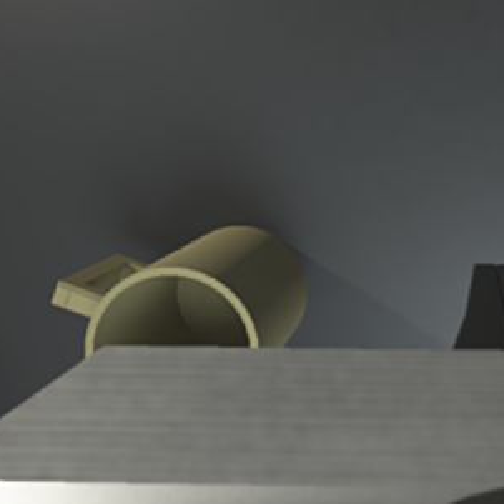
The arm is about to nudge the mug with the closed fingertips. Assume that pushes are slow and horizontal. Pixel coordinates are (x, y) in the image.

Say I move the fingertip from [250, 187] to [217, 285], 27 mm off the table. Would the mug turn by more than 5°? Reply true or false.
false
